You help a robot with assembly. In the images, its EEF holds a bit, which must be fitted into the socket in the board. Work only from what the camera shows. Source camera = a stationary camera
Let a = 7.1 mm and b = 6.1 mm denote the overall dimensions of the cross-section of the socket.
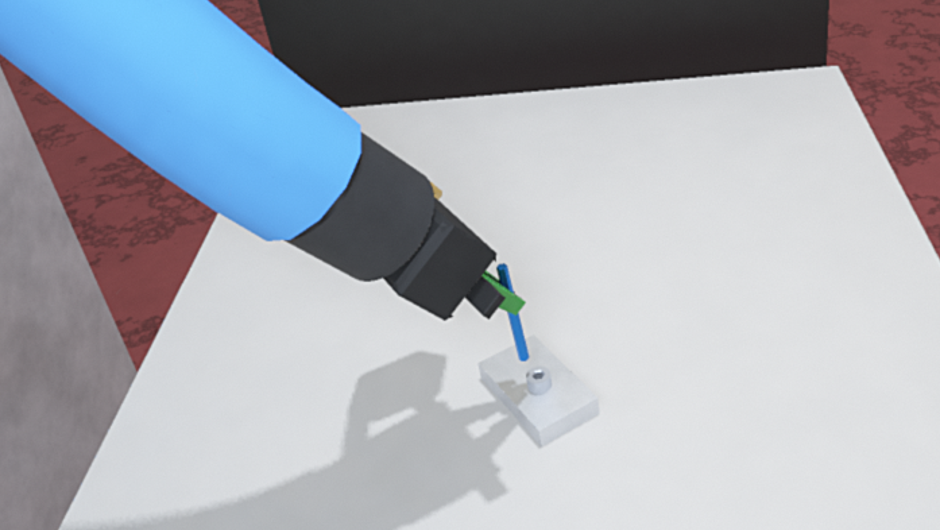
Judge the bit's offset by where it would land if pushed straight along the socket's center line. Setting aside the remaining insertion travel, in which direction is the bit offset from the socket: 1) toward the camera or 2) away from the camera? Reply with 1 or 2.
2
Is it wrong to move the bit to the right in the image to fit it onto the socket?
No
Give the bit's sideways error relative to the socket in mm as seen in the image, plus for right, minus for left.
-7 mm
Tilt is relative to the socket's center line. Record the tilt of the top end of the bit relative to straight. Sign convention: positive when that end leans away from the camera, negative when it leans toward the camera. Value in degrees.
2°
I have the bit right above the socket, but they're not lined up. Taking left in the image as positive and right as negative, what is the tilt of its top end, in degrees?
3°
